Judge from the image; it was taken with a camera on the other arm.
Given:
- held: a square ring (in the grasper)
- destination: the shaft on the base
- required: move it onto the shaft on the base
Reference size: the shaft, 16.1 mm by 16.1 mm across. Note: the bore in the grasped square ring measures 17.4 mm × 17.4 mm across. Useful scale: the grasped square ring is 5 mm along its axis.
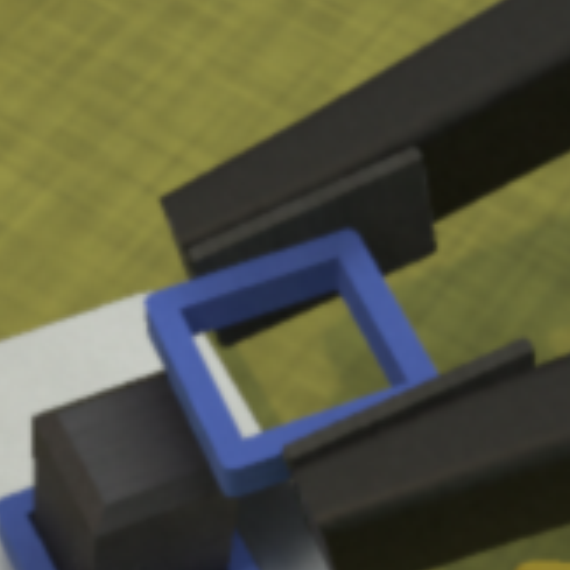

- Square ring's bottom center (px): (292, 376)
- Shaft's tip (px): (135, 438)
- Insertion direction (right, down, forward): [-0.03, 0.52, 0.85]
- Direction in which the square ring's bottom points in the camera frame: [0.06, 0.53, 0.84]
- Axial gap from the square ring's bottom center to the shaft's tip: 2.9 mm
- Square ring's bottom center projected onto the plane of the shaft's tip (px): (289, 392)
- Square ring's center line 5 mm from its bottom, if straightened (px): (296, 346)
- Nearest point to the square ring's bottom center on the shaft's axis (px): (136, 421)

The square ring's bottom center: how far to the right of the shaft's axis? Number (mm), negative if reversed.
15.1

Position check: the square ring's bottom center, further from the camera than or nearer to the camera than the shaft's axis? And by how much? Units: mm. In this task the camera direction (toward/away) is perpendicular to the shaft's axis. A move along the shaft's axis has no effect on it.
7.7 mm further

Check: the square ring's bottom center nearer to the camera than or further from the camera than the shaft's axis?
Further

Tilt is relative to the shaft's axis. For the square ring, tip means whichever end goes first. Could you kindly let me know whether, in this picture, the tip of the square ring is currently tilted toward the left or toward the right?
The tip is tilted toward the right.

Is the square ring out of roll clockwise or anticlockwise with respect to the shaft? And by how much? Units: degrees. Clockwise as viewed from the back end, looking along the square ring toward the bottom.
4° clockwise

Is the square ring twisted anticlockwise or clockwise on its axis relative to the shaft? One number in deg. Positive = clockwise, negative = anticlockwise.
4
